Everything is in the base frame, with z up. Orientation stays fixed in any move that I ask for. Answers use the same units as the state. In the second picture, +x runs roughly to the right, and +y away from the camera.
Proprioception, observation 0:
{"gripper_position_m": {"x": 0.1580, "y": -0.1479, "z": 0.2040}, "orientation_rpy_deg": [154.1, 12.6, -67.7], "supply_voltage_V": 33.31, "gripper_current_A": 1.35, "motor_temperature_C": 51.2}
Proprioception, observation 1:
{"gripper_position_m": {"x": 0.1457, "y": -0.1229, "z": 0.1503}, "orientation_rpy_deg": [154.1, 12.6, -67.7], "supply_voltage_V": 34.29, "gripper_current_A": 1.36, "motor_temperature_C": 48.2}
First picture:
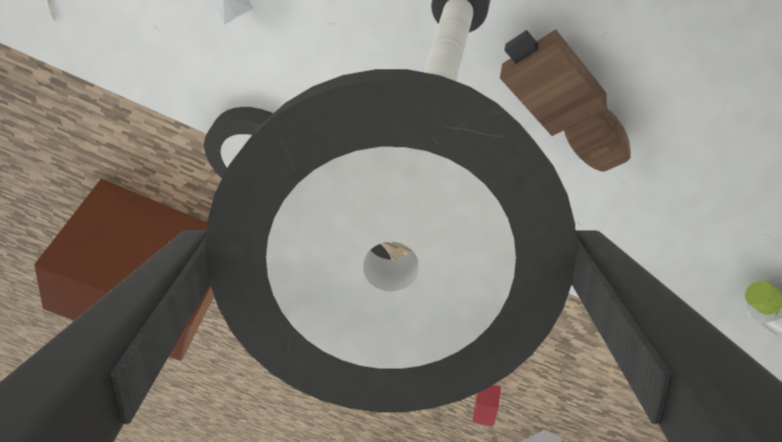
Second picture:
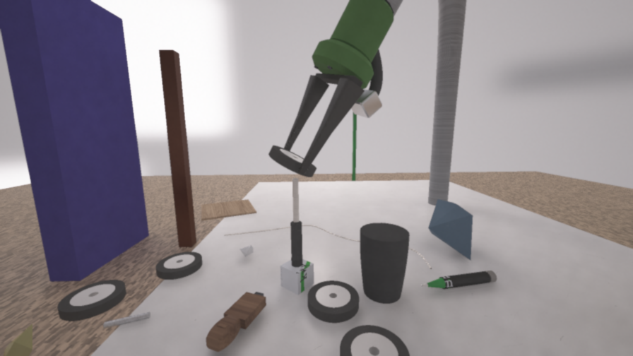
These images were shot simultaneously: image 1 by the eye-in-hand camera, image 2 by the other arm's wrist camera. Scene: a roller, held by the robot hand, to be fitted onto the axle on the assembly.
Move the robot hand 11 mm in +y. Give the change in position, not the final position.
{"x": 0.0000, "y": 0.0110, "z": 0.0000}

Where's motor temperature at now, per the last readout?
48.2 C

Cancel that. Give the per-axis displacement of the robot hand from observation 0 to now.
{"x": -0.0123, "y": 0.0250, "z": -0.0537}
